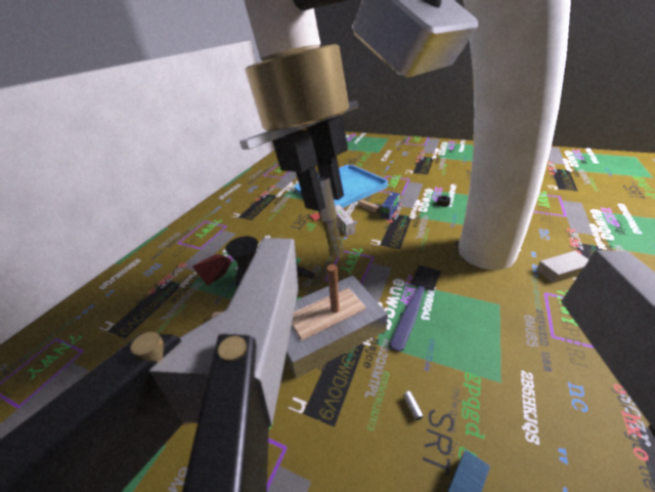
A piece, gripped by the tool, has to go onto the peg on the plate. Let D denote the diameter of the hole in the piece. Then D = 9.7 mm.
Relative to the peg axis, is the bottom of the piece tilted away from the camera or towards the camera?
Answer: Towards
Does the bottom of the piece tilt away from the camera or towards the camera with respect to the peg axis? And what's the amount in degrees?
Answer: 5.8° towards
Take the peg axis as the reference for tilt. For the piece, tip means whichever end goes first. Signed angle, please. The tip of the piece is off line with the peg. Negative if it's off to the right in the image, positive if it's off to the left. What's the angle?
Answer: -8.0°
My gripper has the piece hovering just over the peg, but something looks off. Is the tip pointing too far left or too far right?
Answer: Too far right.
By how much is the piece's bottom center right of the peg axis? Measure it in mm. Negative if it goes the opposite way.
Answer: 5.8
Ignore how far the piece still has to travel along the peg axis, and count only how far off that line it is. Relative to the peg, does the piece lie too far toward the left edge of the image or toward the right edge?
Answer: It lies too far toward the right edge.
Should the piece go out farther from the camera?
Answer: No
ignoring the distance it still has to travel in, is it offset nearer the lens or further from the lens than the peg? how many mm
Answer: further from the lens, 15.6 mm
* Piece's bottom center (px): [337, 254]
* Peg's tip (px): [332, 267]
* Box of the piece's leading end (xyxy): [330, 249, 344, 258]
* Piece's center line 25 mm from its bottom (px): [332, 232]
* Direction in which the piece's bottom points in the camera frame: [0.20, 0.83, 0.52]
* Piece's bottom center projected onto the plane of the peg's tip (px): [337, 256]
